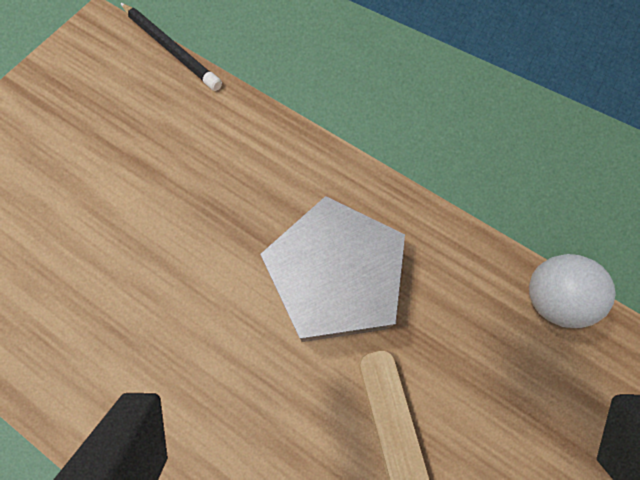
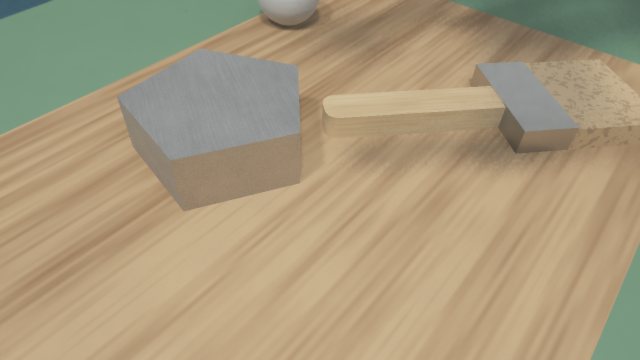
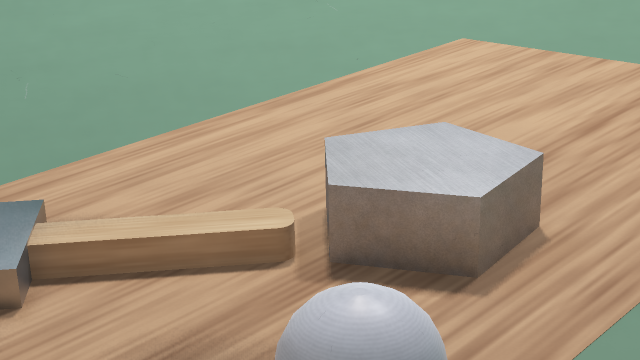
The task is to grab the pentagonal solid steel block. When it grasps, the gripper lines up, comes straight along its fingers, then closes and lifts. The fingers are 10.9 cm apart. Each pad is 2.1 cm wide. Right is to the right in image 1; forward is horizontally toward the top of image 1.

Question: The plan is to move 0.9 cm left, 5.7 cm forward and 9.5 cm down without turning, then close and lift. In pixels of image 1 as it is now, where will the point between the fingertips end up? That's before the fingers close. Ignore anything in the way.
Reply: (331, 284)

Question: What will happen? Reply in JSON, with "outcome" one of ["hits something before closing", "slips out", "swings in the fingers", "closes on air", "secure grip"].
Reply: {"outcome": "slips out"}
